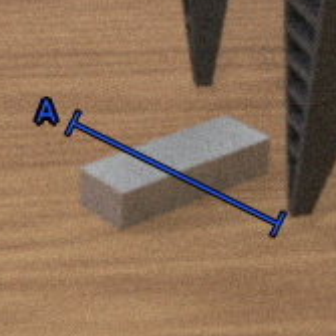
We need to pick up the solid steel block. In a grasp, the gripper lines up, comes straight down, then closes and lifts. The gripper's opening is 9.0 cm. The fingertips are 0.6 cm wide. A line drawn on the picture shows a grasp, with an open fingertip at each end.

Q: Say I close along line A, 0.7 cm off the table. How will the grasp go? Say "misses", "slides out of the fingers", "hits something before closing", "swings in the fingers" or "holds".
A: holds
